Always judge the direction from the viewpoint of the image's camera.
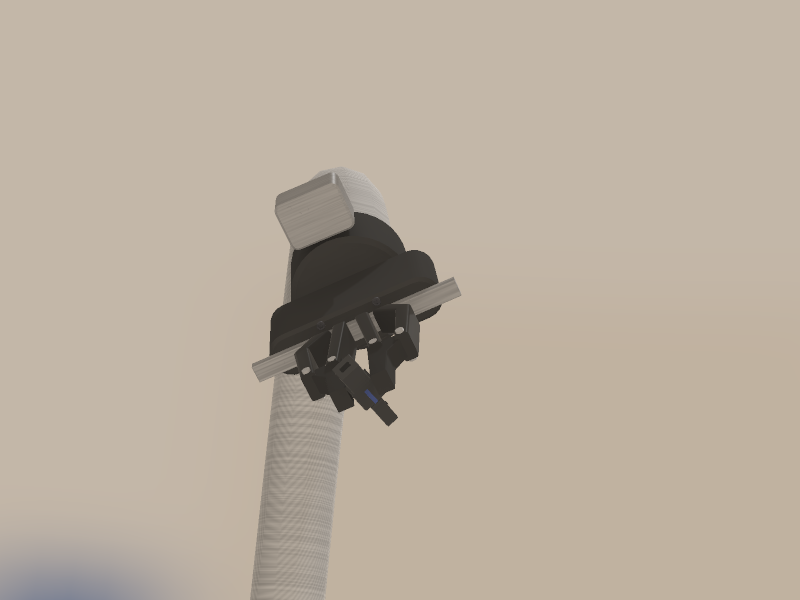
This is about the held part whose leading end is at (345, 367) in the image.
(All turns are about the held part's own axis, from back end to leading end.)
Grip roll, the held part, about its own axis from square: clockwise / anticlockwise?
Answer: Anticlockwise
